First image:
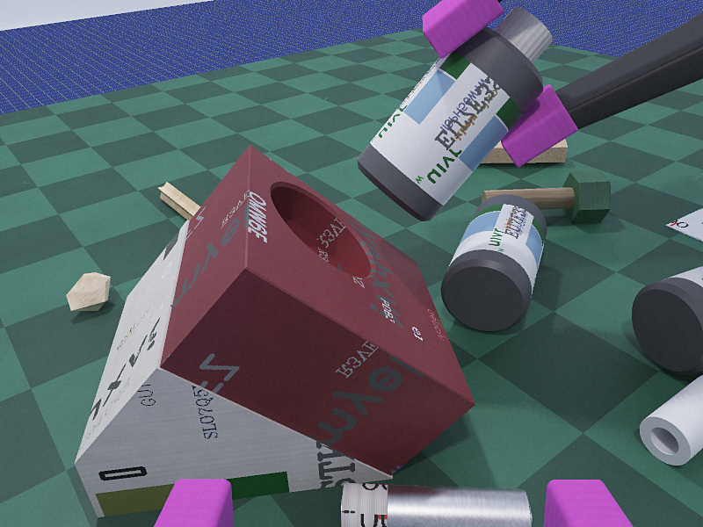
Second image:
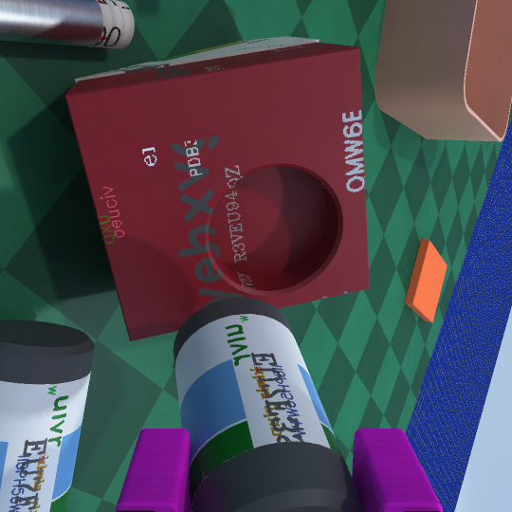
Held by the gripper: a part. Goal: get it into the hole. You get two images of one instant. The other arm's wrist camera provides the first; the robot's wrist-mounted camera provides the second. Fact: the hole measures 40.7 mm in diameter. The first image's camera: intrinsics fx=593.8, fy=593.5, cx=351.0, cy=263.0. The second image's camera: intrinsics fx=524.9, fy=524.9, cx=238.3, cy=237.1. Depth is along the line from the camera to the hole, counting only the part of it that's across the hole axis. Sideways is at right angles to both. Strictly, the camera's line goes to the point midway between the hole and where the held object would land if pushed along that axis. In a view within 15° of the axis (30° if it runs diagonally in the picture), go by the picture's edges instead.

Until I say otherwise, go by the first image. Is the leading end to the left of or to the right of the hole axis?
right
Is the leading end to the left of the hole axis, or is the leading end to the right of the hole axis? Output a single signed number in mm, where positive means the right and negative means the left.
8
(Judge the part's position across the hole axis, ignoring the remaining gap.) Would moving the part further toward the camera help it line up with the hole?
Yes
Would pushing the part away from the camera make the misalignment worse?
Yes
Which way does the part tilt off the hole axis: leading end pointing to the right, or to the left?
right
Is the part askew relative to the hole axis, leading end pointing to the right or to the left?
right
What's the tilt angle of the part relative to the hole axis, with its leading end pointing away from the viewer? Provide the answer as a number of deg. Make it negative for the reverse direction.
-8.0
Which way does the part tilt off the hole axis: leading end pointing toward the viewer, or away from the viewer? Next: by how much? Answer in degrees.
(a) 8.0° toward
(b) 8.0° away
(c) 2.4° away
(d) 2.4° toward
a
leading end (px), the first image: [390, 193]
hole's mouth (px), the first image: [324, 228]
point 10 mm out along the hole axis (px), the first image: [345, 206]
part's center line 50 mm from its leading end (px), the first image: [485, 80]
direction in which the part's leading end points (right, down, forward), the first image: [-0.63, 0.75, 0.21]
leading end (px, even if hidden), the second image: [231, 340]
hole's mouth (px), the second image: [275, 232]
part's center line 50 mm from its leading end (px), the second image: [273, 502]
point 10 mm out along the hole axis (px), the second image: [284, 245]
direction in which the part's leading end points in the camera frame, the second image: [-0.19, -0.51, 0.84]
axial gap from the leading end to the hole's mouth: 16 mm
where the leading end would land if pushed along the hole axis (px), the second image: [223, 312]
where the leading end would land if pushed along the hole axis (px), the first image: [360, 225]
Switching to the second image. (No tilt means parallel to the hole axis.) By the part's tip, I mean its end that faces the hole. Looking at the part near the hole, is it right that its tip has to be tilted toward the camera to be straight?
No
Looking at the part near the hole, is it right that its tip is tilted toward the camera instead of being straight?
Yes
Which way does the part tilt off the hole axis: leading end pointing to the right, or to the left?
right
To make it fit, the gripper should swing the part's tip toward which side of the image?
Left
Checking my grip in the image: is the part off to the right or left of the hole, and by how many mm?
Left, 25 mm
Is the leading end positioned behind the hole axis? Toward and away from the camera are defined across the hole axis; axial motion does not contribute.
yes
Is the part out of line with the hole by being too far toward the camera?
No
